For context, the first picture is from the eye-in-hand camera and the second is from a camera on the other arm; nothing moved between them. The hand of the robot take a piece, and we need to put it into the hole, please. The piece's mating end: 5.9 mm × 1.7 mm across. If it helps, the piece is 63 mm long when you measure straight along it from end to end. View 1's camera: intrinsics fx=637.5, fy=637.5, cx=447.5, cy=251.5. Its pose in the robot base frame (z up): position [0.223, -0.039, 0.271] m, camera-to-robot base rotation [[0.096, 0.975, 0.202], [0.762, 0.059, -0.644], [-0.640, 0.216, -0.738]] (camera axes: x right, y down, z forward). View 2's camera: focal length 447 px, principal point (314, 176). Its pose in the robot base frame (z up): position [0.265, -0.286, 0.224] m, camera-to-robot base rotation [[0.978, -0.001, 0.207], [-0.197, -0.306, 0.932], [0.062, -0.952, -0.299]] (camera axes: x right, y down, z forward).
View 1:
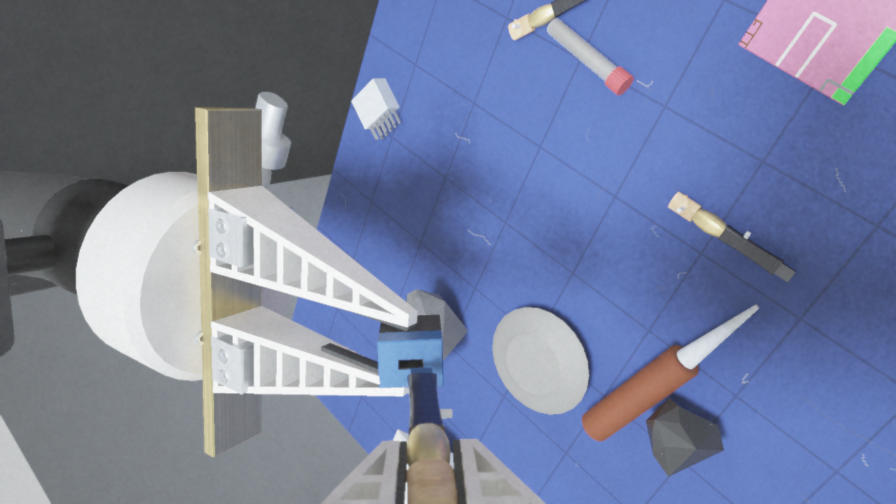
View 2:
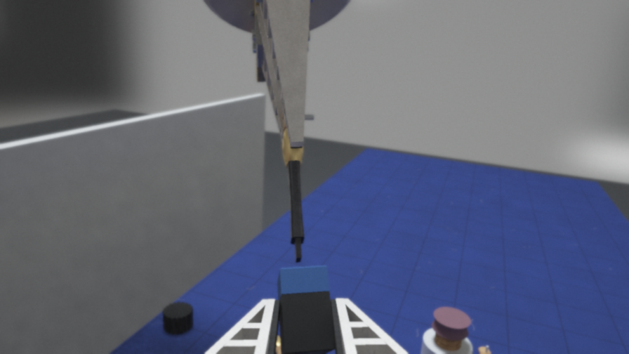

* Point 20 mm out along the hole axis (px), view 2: (296, 214)
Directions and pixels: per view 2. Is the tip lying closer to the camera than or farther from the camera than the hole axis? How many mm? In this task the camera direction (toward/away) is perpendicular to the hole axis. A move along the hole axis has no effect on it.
Farther, 3 mm
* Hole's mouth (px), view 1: (410, 364)
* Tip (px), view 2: (298, 260)
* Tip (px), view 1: (421, 370)
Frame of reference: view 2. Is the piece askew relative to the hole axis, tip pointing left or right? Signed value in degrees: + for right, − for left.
-1
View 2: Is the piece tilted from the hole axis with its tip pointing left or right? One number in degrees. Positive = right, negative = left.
-1
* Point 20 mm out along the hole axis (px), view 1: (410, 393)
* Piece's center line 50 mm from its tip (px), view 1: (430, 471)
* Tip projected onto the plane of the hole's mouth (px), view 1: (421, 363)
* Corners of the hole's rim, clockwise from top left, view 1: (398, 360), (422, 359), (422, 368), (399, 369)
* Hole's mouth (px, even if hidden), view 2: (300, 273)
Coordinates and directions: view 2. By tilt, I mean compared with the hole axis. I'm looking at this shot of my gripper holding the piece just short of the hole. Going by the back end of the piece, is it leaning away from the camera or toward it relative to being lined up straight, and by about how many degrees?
Away from the camera, 2°
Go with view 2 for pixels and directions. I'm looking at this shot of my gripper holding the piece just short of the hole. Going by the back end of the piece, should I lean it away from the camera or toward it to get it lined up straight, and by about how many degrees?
Toward the camera, 2°
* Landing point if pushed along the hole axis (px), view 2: (299, 275)
